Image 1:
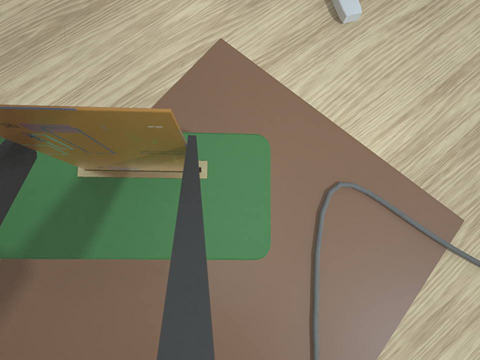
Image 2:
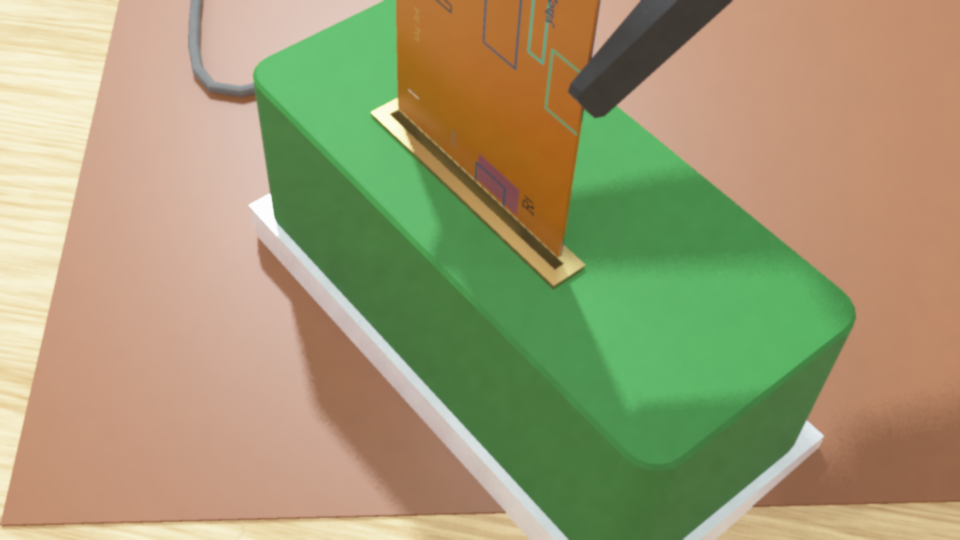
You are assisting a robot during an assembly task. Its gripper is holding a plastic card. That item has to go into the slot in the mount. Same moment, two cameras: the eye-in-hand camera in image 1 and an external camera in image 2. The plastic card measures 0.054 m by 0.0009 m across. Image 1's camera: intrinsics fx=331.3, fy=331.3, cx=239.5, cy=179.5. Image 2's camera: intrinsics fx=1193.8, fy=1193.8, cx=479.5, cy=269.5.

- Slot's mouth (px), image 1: (143, 168)
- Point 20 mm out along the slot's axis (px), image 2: (476, 118)
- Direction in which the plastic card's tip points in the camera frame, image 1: [-0.05, 0.13, 0.99]
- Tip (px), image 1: (142, 169)
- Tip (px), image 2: (475, 179)
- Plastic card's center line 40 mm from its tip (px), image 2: (484, 35)
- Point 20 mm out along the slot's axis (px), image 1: (131, 160)
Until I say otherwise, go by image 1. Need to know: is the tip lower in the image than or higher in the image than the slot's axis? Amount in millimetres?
Lower, 0.7 mm
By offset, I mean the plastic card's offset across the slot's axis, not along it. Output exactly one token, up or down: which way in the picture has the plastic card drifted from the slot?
down
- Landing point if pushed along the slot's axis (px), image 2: (475, 183)
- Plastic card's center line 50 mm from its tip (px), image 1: (105, 145)
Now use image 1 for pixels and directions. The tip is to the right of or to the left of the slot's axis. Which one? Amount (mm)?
Right, 0.1 mm
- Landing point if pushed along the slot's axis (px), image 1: (143, 170)
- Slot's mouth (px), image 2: (473, 184)
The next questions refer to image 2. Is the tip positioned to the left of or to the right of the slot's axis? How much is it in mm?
Right, 0.5 mm
